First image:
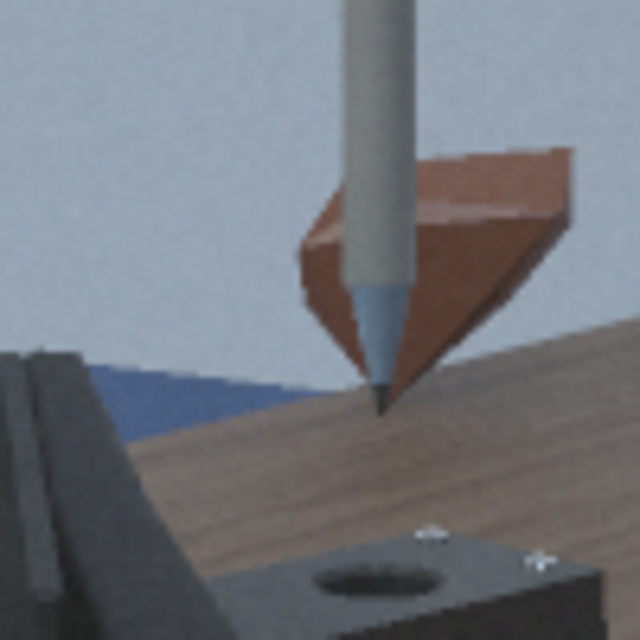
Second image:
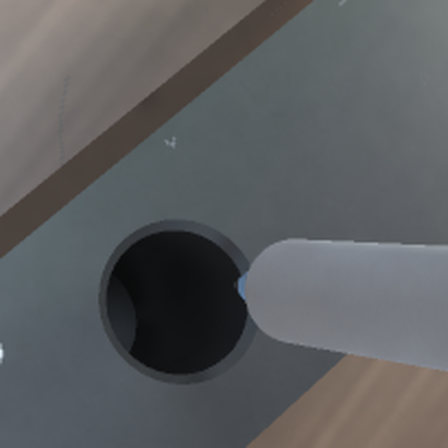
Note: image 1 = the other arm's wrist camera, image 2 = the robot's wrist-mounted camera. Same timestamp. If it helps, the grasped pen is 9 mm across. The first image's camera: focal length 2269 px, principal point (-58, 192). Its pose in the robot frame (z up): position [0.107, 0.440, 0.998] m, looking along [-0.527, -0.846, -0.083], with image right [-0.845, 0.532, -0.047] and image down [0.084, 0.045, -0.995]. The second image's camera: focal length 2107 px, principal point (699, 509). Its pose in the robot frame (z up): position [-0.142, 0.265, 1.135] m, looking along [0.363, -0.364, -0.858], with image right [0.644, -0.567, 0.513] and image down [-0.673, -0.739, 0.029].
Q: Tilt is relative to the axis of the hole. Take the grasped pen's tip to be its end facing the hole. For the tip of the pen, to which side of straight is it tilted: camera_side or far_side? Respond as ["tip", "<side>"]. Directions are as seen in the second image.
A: ["tip", "far_side"]
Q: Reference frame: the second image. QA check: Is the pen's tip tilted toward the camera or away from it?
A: The tip is tilted 3° away from the camera.
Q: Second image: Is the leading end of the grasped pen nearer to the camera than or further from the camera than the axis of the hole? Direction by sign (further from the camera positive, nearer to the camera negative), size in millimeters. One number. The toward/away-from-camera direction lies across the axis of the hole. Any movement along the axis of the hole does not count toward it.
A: -0.9
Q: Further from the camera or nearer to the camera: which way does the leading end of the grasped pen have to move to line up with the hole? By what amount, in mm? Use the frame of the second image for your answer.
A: Further, 0.9 mm
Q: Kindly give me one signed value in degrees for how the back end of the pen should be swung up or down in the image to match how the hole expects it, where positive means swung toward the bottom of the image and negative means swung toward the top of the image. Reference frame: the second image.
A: -5°
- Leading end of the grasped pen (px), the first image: (381, 415)
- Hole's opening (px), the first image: (378, 581)
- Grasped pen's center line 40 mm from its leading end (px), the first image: (378, 90)
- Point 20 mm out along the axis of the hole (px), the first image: (373, 422)
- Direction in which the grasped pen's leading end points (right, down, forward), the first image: [0.01, 1.00, -0.01]
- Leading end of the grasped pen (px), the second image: (238, 285)
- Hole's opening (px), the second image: (181, 302)
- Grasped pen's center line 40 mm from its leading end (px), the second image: (395, 302)
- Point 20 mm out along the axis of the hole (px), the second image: (245, 290)
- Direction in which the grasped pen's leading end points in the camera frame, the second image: [-0.49, -0.13, 0.86]
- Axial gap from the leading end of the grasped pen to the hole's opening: 20.9 mm
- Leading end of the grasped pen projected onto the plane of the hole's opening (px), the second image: (171, 297)
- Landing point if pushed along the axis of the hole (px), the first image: (386, 582)
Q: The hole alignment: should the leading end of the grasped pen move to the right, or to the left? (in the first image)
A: Left
